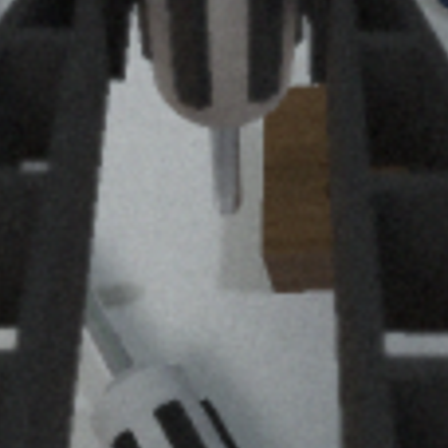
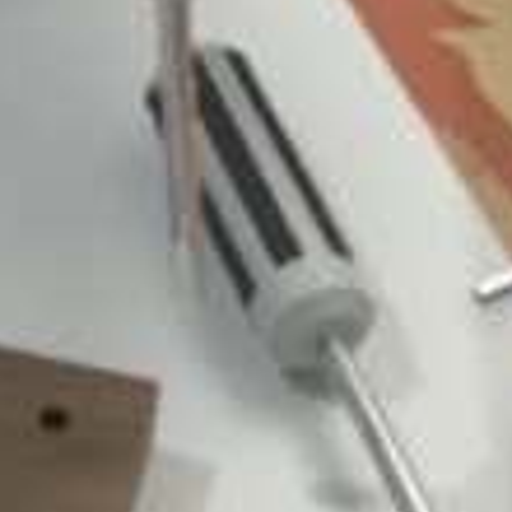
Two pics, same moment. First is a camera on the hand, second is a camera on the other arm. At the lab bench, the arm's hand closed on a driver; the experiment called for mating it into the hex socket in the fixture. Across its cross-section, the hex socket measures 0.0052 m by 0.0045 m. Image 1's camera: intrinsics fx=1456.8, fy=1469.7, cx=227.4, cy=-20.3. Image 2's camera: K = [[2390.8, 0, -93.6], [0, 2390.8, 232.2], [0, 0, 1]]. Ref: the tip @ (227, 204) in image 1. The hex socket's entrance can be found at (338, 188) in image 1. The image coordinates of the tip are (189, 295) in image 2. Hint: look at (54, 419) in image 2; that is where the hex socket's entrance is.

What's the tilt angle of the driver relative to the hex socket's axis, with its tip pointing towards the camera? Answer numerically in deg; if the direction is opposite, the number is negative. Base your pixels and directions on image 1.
-12
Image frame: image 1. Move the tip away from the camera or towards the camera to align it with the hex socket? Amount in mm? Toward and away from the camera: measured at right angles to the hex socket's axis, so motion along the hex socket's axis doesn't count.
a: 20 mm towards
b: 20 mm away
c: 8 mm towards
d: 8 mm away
d
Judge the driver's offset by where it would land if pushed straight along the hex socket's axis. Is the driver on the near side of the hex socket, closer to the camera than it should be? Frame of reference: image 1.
Yes
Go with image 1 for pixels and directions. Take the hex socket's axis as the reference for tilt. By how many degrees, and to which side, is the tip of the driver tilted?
7° to the left
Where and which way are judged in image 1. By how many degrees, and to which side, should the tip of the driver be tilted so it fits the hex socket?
7° to the right
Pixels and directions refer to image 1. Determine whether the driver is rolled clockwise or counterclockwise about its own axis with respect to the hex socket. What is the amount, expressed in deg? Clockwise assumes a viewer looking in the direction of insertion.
Can't tell exactly from this view: probably between 22° clockwise and 18° counterclockwise. I'd look again from closer, or from another side.
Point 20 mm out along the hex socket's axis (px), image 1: (323, 125)
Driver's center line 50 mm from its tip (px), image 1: (222, 70)
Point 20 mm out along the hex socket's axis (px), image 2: (61, 323)
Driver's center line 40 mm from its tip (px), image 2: (175, 41)
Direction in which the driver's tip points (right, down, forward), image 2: [0.11, 0.84, 0.53]
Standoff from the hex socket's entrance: 18 mm
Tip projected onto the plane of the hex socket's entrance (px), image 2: (178, 382)
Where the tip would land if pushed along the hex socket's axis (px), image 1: (246, 258)
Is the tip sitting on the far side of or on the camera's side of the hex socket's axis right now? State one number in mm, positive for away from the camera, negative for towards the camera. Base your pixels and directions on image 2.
+10
